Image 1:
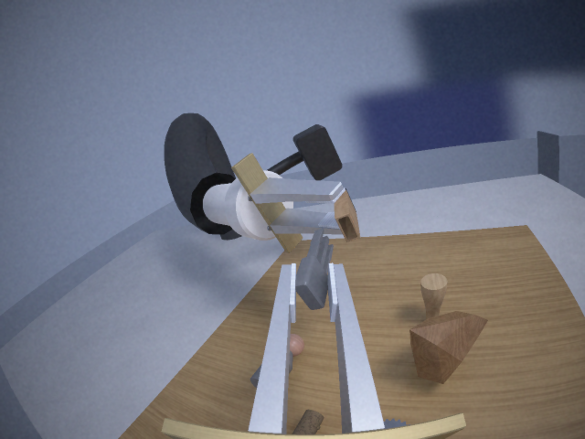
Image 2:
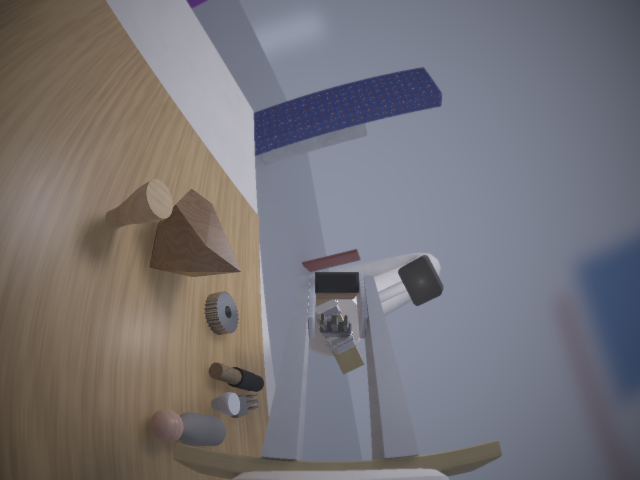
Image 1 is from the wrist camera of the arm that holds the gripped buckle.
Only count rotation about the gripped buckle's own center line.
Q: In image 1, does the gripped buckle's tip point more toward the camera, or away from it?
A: away

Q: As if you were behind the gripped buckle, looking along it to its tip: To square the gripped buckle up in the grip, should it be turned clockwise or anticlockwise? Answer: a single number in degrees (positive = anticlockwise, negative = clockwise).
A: -29

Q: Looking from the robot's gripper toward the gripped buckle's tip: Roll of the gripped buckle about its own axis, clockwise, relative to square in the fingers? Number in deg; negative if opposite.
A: -29
